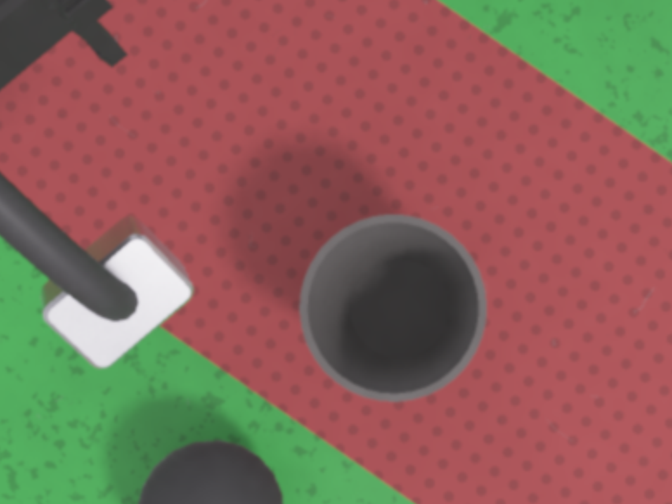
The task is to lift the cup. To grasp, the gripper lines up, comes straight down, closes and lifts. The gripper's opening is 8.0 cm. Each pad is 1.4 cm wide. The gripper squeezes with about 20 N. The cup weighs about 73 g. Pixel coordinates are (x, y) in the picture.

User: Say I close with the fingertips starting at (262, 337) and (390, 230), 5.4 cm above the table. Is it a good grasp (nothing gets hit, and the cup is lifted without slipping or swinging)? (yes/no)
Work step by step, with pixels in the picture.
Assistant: Way in: a finger hits the cup at (384, 215).
Answer: no
